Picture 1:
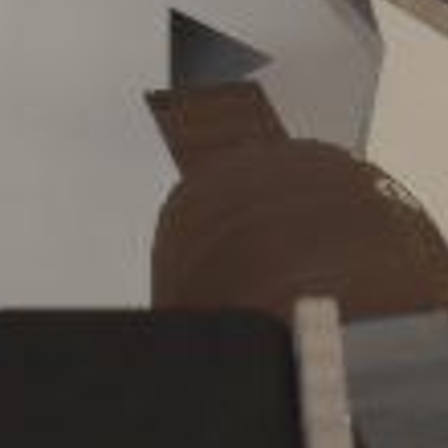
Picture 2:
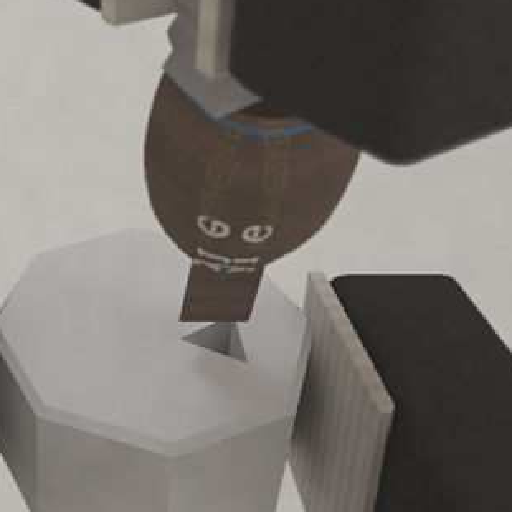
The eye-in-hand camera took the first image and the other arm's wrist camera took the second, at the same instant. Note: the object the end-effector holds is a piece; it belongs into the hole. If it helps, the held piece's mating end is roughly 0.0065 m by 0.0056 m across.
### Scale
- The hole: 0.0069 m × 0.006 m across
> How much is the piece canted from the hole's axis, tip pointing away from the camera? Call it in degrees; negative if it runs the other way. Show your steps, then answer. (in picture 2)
Tip at [210, 306]
20 mm back along its center line: [248, 154]
If it were straight, that would be at [234, 121]
The difference has a component of 25.6 px toward the camera
At about 6.26 px/mm, that's 25.6 / 6.26 = 4.1 mm
Its back end leans asin(4.1 / 20) = 12° that way, so its tip points away from the camera
So: 12
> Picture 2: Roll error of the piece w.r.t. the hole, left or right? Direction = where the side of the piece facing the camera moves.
Right
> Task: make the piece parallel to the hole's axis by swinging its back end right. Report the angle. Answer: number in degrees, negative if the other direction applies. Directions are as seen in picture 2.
-4
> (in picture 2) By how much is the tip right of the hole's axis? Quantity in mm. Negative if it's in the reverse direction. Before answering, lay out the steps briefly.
Tip at [210, 306], hole at [220, 338]
Gap along the axis ≈ 4.1 mm
Pushed straight in, it lands at [206, 338]
Its miss has a component of 13.5 px left
Scale that way ≈ 10.59 px/mm
Offset = 13.5 / 10.59 = 1.3 mm
So: -1.3
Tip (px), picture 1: [198, 113]
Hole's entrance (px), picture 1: [205, 61]
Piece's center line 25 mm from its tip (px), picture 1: [337, 393]
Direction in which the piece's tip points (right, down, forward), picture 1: [-0.24, -0.51, 0.83]
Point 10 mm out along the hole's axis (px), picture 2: [231, 256]
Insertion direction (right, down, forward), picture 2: [0.00, 0.84, 0.54]
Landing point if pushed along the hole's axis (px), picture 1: [193, 80]
